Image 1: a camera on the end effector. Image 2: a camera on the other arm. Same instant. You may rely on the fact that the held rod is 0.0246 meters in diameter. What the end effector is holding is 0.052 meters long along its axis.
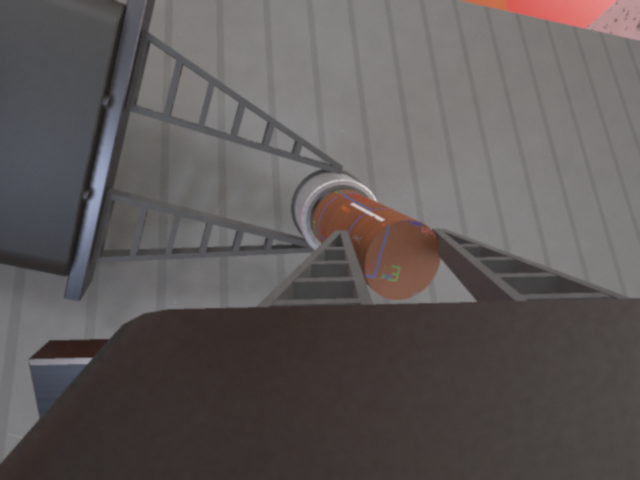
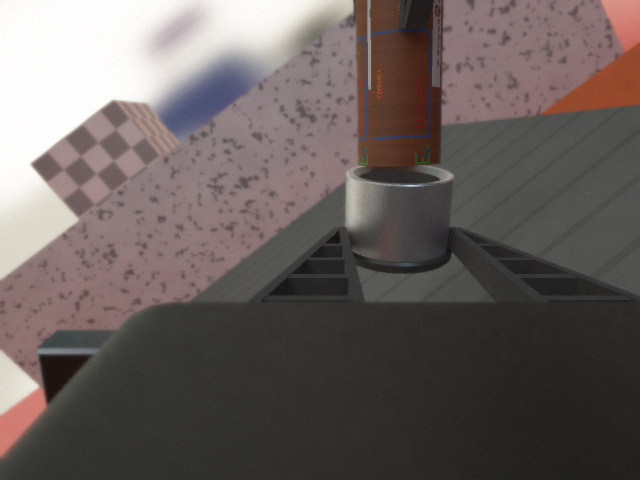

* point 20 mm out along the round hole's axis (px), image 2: (403, 104)
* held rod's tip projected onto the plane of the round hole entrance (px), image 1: (341, 219)

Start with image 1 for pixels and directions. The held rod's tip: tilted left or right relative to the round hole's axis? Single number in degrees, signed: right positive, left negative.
-9

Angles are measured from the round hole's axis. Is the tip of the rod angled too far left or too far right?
Too far left
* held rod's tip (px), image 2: (398, 164)
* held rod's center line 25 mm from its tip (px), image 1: (367, 237)
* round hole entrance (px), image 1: (341, 220)

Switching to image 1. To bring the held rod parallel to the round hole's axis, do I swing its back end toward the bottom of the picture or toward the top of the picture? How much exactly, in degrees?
1° up
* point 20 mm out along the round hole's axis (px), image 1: (352, 232)
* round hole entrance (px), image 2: (399, 172)
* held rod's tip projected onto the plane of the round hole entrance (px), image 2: (398, 173)
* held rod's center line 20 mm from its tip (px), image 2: (398, 95)
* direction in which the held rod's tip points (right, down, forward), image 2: [0.03, 0.98, 0.20]
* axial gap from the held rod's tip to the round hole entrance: 2.7 mm
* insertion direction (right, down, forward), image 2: [0.00, 0.94, 0.34]

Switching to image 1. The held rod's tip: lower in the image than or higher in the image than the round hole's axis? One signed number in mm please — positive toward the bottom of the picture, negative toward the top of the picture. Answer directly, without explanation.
-0.5

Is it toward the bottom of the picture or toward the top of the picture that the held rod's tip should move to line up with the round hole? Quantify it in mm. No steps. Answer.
0.5 mm down
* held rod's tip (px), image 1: (342, 220)

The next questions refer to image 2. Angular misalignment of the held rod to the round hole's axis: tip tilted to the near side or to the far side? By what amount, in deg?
8° to the near side

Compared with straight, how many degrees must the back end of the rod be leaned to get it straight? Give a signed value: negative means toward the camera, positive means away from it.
-8°

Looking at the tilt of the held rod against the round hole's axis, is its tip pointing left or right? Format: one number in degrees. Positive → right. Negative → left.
3

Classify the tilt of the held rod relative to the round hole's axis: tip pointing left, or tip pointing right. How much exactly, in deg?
3° right
